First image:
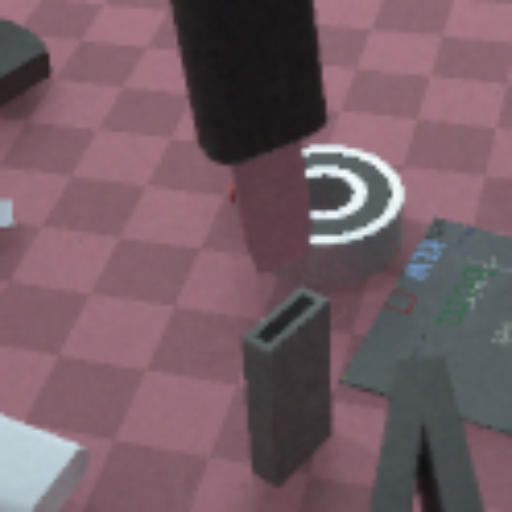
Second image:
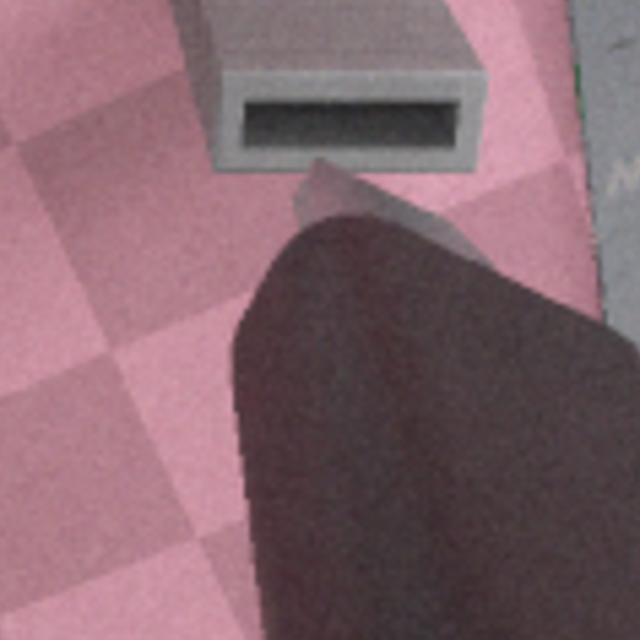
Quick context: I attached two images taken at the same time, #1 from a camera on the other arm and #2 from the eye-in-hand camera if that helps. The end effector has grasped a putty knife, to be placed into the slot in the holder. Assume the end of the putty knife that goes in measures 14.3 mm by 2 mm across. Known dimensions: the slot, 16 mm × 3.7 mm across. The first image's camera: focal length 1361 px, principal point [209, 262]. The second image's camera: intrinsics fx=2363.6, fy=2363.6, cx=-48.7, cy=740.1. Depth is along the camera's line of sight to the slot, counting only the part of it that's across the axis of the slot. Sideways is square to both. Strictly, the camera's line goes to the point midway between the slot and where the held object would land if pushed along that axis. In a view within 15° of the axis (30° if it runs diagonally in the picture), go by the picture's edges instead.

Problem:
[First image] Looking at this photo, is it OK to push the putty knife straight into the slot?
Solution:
No. Tilt the putty knife's rear end 4.6° right, pivoting on its leading end. Roll it 24.7° counterclockwise, as seen from its rear end. Then push it straight in.
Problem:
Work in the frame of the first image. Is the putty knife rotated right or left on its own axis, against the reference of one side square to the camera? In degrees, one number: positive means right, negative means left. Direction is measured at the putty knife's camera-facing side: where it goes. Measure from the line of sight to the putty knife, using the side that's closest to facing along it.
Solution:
20.3
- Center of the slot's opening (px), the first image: [286, 318]
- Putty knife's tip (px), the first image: [283, 264]
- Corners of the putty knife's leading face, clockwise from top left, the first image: [257, 272], [306, 252], [308, 255], [260, 275]
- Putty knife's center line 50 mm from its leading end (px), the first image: [250, 54]
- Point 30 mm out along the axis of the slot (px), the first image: [280, 205]
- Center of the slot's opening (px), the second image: [349, 125]
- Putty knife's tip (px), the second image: [381, 195]
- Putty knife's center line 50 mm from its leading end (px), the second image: [480, 498]
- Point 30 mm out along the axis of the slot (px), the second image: [415, 284]
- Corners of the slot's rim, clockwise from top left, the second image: [244, 100], [460, 100], [454, 149], [240, 149]
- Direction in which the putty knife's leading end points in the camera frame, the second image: [0.05, -0.51, 0.86]
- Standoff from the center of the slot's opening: 15 mm
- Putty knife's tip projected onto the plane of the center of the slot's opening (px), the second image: [351, 122]
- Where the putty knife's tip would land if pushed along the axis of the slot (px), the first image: [285, 317]
